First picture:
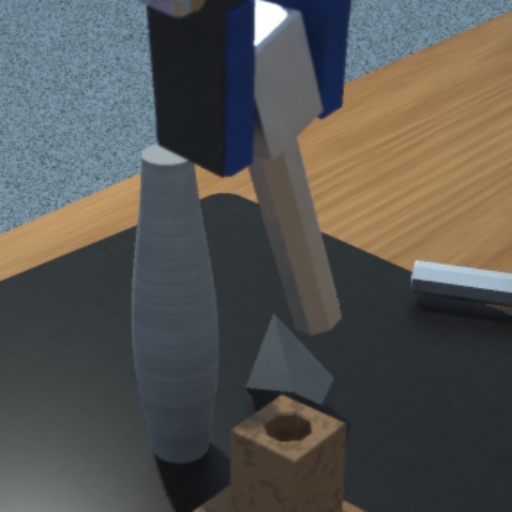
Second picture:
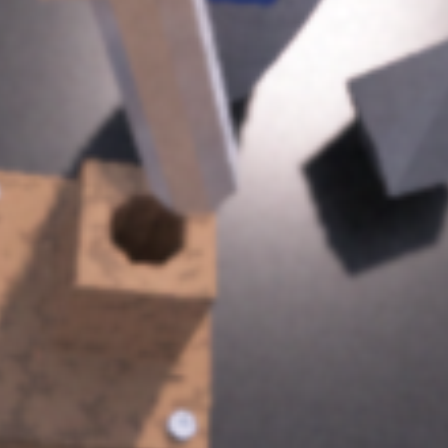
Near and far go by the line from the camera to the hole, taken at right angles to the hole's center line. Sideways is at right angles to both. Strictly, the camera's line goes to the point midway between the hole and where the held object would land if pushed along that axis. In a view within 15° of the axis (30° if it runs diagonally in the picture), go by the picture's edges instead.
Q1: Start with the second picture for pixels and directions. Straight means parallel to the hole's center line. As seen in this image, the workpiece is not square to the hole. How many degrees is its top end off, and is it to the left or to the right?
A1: 18.4 degrees, to the left
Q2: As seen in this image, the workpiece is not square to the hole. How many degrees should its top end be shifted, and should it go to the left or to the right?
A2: 18.4 degrees, to the right
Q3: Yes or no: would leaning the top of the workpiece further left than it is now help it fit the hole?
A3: no
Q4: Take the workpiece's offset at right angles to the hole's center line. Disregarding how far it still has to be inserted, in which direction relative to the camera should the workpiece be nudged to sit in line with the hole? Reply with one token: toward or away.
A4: away
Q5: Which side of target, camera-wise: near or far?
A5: Near.
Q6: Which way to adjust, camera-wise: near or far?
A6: Far.
